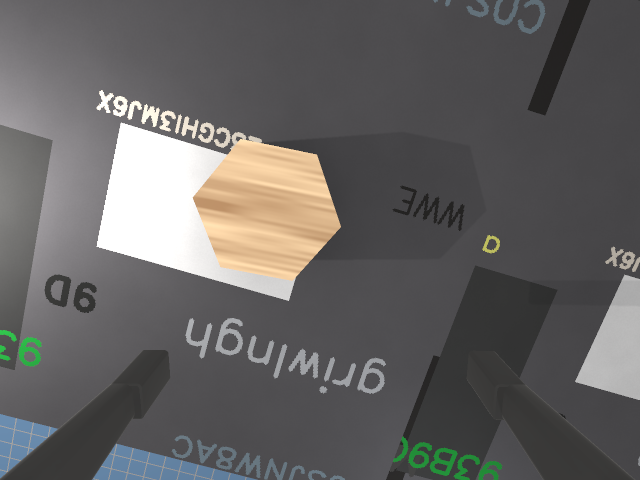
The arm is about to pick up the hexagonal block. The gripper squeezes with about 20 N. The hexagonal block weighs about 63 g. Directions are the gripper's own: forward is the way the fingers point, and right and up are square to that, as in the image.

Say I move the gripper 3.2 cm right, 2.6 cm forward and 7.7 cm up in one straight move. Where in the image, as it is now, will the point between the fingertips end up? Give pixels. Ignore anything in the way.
(405, 138)

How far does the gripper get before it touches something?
All the way

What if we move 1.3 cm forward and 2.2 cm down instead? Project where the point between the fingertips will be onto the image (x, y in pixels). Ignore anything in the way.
(318, 399)

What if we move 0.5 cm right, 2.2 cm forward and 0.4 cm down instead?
(330, 345)

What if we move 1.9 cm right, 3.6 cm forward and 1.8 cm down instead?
(361, 362)

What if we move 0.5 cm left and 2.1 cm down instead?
(303, 419)

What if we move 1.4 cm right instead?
(360, 365)

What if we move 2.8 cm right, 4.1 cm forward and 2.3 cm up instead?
(382, 268)

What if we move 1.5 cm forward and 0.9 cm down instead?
(318, 366)
